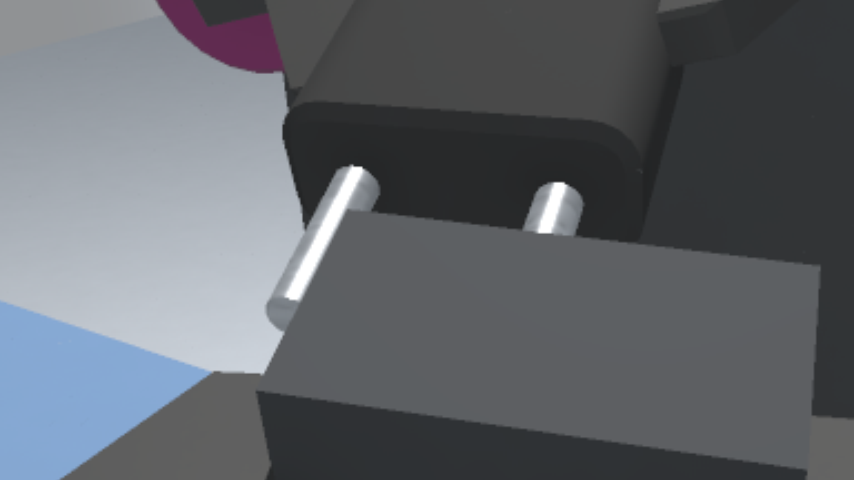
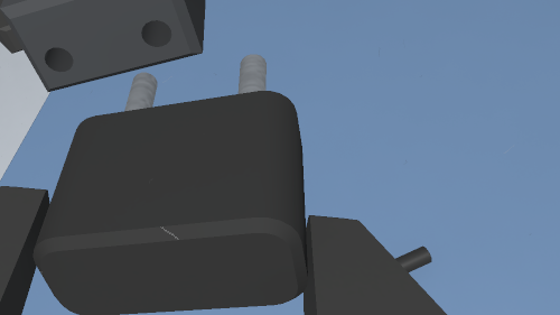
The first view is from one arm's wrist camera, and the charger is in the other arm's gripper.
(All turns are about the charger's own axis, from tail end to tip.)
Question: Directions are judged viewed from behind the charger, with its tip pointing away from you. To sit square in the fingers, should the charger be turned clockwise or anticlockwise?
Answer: Clockwise
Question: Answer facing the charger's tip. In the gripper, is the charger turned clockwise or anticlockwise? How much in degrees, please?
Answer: 16 degrees clockwise
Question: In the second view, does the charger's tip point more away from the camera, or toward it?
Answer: Away
